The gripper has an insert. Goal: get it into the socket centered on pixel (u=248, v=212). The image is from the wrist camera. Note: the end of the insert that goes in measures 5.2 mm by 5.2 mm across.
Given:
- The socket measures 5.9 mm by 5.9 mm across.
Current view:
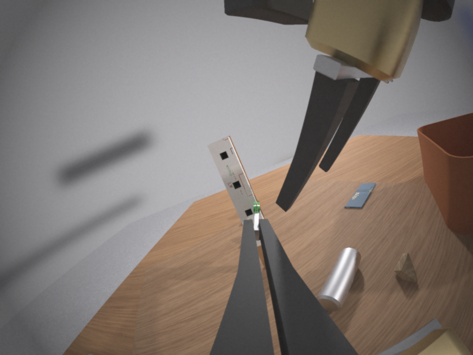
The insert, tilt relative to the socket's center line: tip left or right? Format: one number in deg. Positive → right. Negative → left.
4

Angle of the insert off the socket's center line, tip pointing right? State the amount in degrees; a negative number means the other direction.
4

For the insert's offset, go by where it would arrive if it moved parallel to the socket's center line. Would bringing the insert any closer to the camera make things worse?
Yes

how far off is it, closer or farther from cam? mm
closer, 7.7 mm

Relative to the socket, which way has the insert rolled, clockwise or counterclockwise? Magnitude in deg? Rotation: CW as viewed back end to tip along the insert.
Unclear from this view: somewhere between 52° clockwise and 6° clockwise. A closer look or another angle would help.

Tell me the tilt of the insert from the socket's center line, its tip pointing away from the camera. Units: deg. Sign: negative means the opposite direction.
-1

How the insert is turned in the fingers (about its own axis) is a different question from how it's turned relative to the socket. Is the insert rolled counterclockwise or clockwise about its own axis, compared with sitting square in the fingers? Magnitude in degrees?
Hard to tell from this view: probably between 32° clockwise and 13° counterclockwise. I'd look again from closer, or from another side.

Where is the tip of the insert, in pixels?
x=256, y=204

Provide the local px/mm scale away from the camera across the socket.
1.0

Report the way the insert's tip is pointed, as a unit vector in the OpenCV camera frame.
[0.10, -0.20, 0.97]

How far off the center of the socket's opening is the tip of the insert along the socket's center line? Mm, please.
Unclear from this far: probably 0 to 13 mm. A closer look would help.

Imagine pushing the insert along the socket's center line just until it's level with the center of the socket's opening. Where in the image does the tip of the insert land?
x=256, y=203
